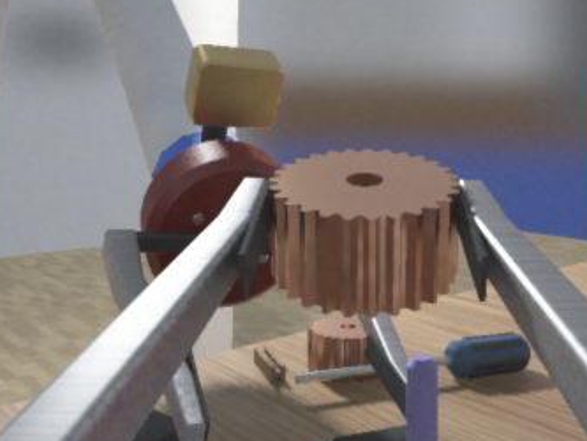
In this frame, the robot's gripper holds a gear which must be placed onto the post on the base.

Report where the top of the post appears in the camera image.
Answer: (421, 357)
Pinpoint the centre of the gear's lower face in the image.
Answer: (364, 266)
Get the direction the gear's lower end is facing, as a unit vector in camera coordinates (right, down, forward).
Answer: [0.00, 0.97, 0.23]
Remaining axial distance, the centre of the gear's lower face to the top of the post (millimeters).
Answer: 23.0 mm
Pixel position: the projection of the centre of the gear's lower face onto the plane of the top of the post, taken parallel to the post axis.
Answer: (363, 366)
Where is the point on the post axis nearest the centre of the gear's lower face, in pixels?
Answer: (421, 261)
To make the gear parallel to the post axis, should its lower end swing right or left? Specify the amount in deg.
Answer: Right, 1 degree
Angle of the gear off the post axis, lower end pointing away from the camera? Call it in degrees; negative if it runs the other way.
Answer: 17
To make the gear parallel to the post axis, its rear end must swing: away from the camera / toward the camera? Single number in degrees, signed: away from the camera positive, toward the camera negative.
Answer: 17
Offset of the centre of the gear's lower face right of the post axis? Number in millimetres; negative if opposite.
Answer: -13.8
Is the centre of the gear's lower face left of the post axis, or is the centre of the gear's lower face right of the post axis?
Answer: Left
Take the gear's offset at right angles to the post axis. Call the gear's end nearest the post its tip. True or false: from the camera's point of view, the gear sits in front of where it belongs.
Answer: True
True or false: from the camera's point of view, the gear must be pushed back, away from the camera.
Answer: True
